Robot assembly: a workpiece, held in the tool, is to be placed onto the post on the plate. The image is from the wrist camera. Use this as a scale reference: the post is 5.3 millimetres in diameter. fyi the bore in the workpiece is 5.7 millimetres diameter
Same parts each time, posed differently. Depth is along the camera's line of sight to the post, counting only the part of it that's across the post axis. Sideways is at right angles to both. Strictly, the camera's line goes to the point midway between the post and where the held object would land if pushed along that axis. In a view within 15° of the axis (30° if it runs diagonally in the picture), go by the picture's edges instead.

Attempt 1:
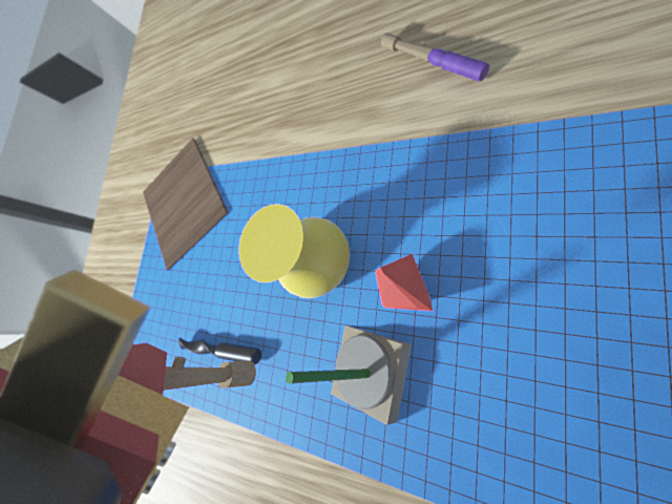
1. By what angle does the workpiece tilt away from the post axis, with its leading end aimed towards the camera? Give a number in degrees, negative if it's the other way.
-6

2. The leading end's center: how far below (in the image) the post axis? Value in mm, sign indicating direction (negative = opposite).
-2.6

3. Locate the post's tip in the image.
(289, 377)

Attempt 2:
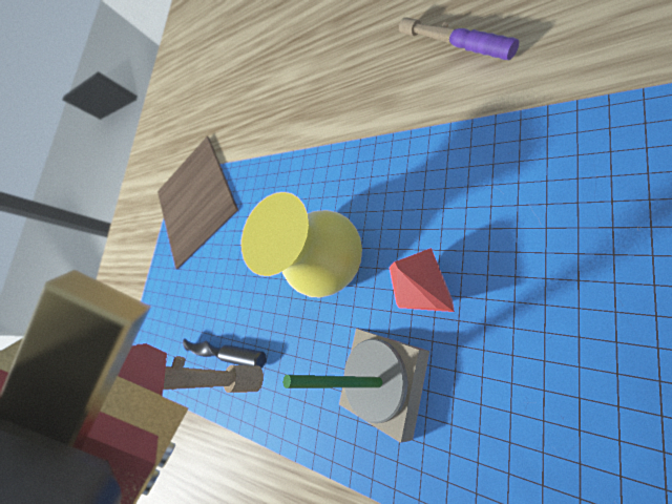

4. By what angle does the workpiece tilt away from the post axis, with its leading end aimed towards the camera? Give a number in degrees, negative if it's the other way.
0

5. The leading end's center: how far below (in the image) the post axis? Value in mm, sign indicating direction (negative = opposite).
-0.8

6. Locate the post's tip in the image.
(286, 381)

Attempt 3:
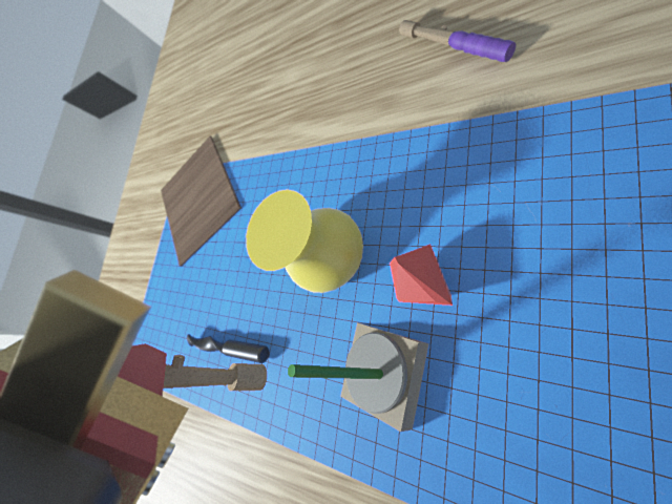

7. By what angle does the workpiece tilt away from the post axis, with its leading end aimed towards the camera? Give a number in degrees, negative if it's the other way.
5

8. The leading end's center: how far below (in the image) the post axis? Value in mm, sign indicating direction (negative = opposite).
2.7

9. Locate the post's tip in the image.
(291, 370)

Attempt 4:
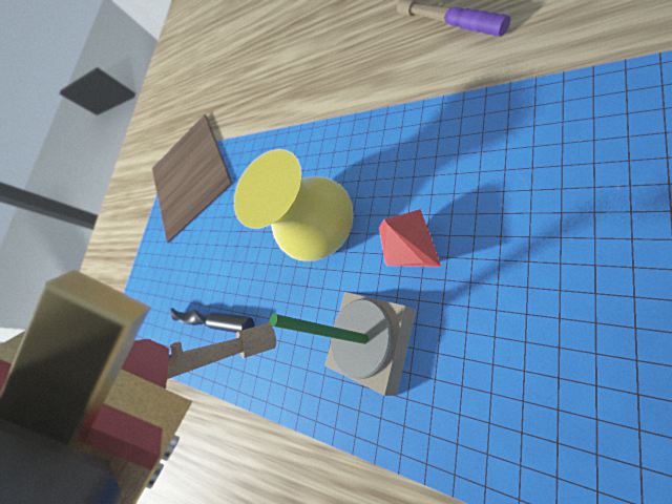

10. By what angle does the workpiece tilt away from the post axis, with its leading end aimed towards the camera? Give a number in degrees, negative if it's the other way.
18

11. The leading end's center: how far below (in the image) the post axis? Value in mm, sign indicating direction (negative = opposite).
5.8

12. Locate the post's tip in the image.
(273, 320)

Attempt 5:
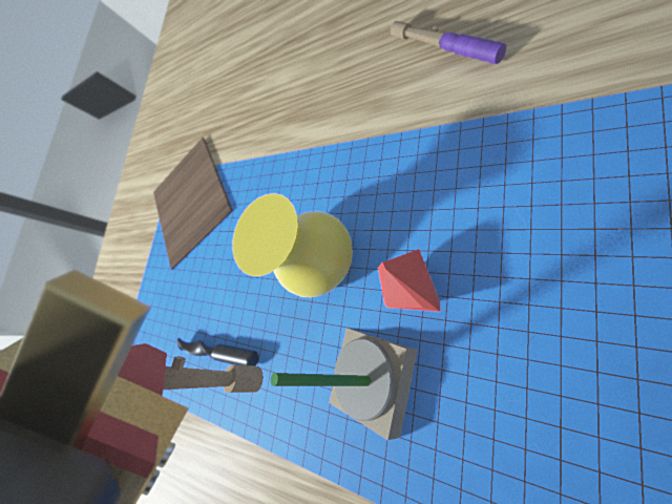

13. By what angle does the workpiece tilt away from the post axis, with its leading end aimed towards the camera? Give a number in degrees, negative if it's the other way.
0

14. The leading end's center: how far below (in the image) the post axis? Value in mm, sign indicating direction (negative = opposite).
0.0

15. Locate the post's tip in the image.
(273, 379)

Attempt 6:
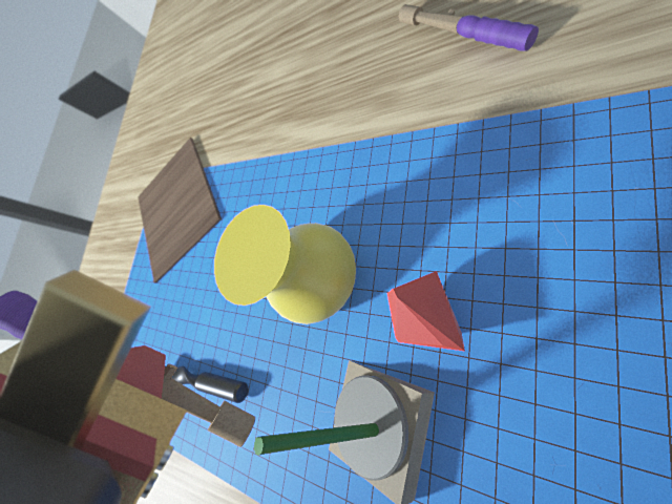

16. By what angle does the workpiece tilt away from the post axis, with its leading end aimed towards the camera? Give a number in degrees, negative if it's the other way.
20

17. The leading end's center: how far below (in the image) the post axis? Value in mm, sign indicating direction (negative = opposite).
-4.3

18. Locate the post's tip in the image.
(258, 445)

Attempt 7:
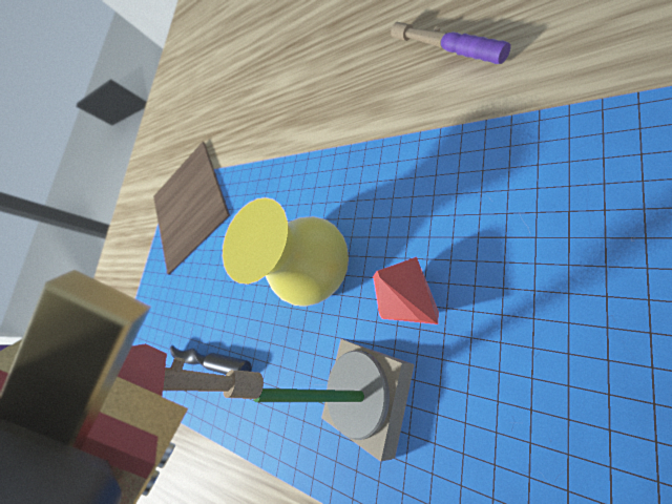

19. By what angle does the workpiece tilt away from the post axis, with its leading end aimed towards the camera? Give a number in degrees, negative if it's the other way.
1

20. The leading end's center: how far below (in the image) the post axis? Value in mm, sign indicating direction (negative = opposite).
-3.4

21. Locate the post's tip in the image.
(256, 395)
